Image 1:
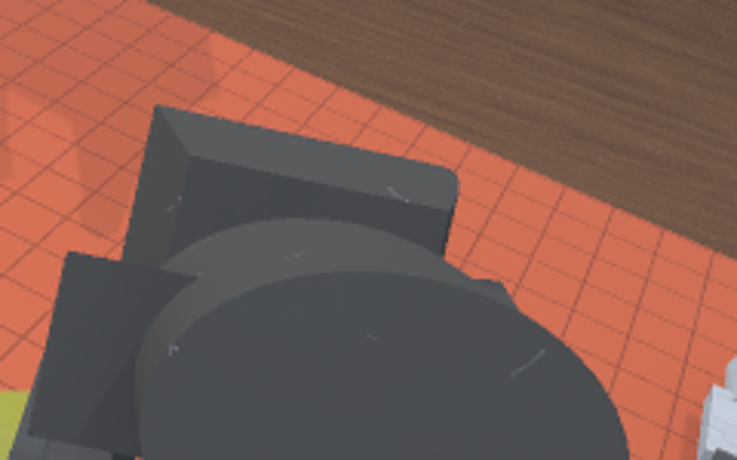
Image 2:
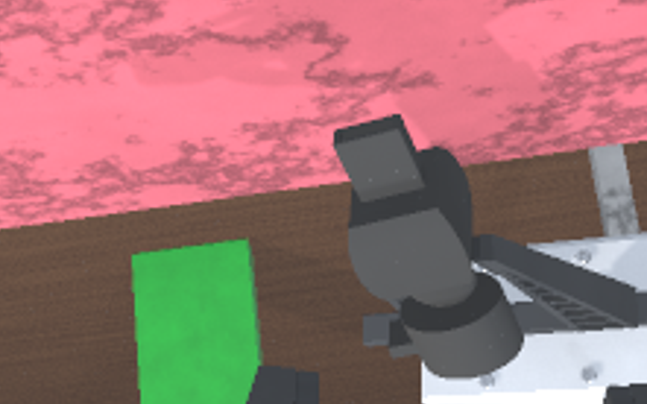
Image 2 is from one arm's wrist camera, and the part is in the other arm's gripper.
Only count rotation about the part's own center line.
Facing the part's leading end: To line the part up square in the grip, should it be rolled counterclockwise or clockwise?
Clockwise
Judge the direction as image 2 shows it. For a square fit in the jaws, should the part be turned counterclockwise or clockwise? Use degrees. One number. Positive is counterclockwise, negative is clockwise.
-9
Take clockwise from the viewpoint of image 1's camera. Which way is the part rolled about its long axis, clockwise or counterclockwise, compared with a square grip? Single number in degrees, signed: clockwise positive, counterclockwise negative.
9
